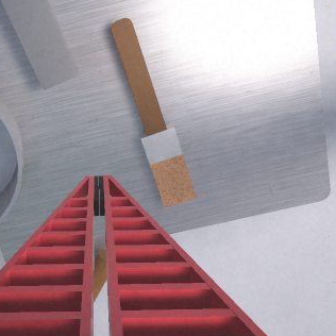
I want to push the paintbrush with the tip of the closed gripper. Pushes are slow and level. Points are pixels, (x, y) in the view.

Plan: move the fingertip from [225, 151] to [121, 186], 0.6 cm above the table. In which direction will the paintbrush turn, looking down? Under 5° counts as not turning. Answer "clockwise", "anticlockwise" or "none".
clockwise
